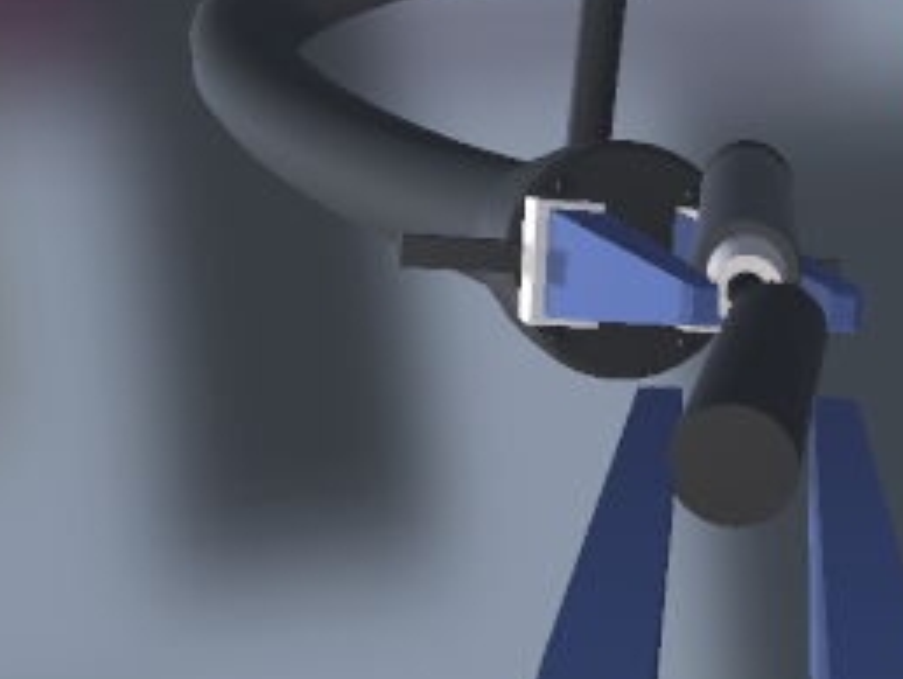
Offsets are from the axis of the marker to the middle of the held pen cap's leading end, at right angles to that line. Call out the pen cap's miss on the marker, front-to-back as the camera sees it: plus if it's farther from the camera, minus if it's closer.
+4 mm
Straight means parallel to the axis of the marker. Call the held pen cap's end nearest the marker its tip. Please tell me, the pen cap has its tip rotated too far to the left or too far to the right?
Too far to the right.
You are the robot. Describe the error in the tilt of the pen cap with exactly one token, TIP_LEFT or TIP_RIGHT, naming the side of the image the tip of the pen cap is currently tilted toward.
TIP_RIGHT
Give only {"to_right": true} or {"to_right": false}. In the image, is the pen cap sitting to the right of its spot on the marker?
{"to_right": true}
